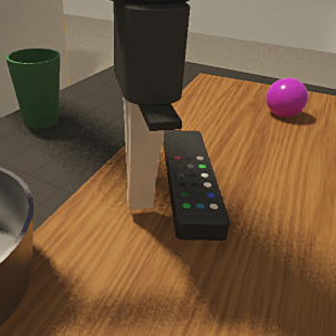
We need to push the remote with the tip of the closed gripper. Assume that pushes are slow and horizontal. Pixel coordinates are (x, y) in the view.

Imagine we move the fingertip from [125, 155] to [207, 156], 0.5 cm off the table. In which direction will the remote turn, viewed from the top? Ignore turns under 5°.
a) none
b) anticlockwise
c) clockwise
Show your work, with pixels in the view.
In the view, it goes mostly right.
The center of mass is at [190, 175].
The push's line passes above the center of mass.
Pushing right, above the center of mass, turns it clockwise.
Answer: c
